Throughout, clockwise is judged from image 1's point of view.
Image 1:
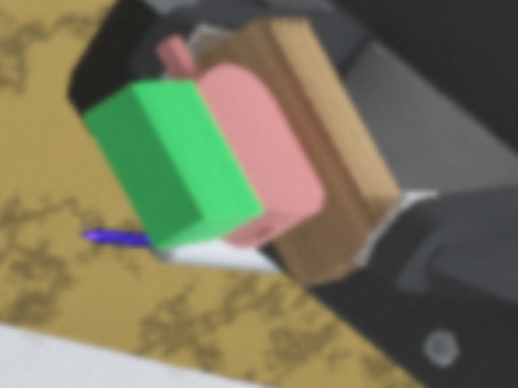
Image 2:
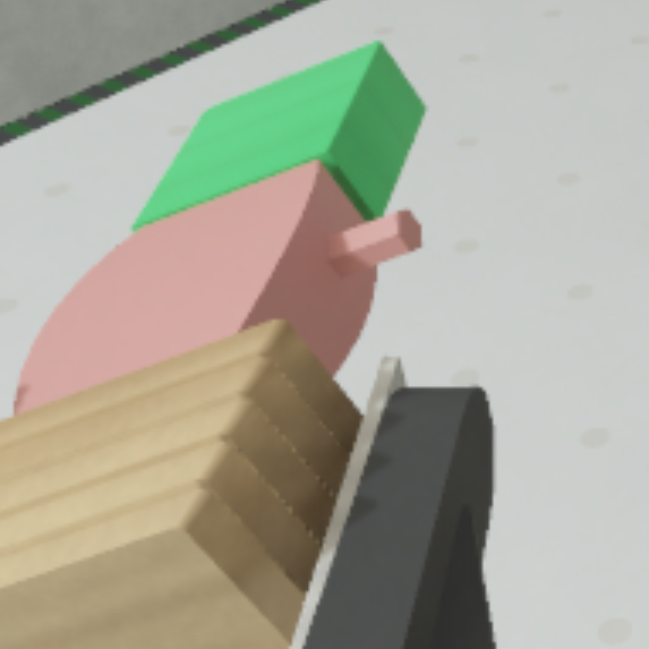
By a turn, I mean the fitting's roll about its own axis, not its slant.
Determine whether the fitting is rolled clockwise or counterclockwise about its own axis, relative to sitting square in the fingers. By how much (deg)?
23° clockwise

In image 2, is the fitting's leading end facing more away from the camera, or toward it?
Away

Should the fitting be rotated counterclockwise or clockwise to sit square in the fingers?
Counterclockwise
